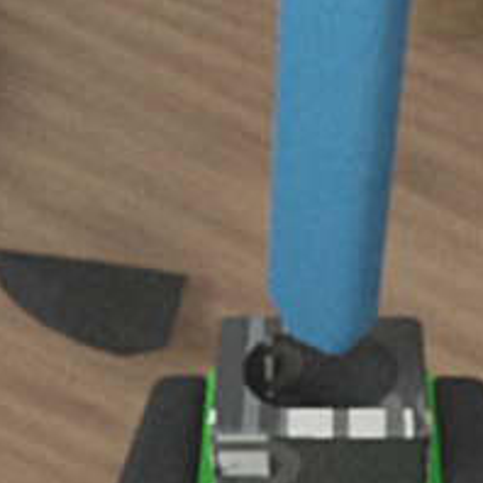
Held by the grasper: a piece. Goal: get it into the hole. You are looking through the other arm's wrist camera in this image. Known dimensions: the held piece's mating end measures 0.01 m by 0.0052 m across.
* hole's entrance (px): x=320, y=369
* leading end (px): x=319, y=333
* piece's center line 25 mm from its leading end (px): x=338, y=86
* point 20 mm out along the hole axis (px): x=321, y=193
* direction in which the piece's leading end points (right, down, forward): [-0.05, 0.86, 0.51]
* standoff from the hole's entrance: 6.3 mm
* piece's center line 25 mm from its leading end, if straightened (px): x=320, y=90
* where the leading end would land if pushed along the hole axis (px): x=319, y=385

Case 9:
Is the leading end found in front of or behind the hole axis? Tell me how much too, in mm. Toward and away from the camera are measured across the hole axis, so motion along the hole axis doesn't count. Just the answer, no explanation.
in front, 1.8 mm

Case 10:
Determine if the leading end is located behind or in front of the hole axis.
in front

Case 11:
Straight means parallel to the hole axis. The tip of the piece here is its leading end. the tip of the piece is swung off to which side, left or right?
left

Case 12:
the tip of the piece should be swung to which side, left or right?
right

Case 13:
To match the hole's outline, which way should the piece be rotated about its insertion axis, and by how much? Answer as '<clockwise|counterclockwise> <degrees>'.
counterclockwise 32

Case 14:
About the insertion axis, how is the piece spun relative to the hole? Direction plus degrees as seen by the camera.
CW 32°

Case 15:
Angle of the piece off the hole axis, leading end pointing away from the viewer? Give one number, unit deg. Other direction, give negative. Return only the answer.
-2
